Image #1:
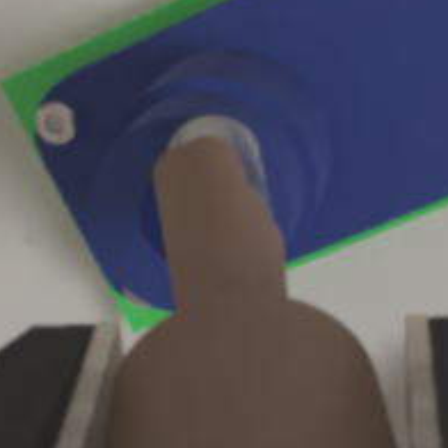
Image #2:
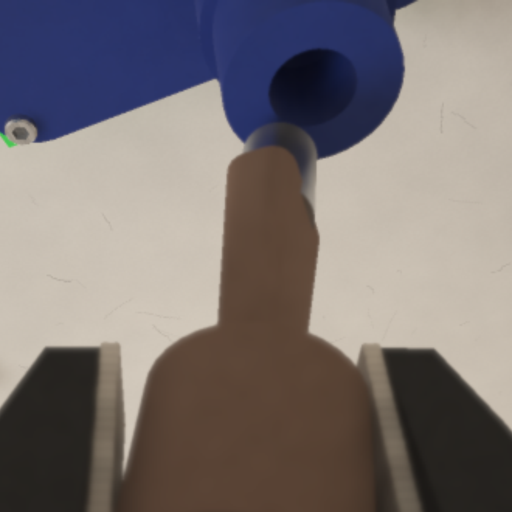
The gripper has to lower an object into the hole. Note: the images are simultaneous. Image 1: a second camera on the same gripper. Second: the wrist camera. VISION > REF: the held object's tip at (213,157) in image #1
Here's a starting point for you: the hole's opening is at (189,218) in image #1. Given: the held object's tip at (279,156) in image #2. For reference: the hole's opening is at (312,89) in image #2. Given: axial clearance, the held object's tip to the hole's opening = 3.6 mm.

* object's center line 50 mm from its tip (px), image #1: (243,395)
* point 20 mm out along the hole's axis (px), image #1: (156,270)
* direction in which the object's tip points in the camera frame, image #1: [-0.14, -0.54, 0.83]
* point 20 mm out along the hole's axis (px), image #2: (336,187)
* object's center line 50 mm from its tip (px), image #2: (257,392)
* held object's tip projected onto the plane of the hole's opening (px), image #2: (276,140)
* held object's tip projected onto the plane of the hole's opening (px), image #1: (218,150)
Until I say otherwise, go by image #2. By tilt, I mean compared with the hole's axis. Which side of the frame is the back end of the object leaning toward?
Left
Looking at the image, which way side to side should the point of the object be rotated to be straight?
Left
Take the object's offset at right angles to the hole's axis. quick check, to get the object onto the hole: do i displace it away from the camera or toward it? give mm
toward the camera, 7 mm
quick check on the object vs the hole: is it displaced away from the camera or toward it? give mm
away from the camera, 7 mm
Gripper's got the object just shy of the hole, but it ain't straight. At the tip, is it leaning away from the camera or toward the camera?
Away
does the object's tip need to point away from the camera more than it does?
no
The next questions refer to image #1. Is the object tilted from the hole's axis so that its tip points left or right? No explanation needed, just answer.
left
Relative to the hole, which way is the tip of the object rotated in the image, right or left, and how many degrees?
Left, 12.0 degrees
